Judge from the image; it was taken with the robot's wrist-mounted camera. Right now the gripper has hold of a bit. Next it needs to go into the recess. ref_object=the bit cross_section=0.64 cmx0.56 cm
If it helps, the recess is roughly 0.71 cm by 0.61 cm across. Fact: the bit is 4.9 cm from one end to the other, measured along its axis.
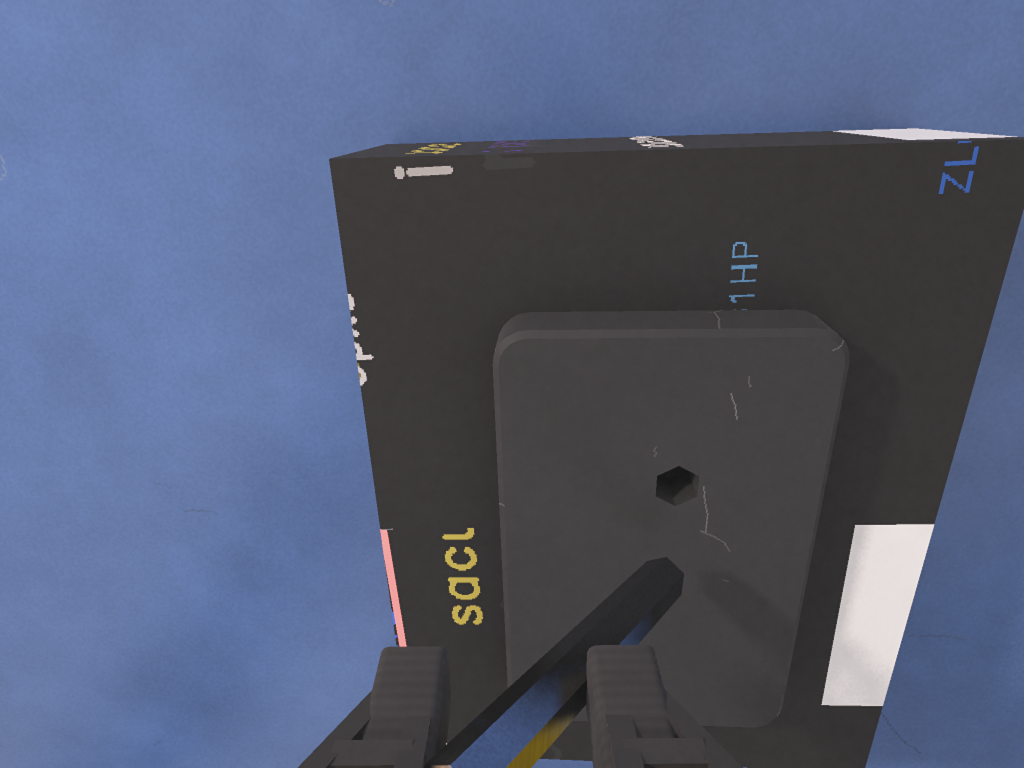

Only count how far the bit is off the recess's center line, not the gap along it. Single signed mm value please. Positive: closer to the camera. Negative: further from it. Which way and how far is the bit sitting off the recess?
-9.0
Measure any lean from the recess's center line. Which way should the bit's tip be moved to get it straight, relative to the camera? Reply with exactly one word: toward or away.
toward
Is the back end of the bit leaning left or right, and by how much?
Left, 25°
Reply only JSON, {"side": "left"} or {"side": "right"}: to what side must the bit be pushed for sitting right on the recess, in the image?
{"side": "right"}
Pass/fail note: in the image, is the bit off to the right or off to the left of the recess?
Off to the left
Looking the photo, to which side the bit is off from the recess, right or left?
Left
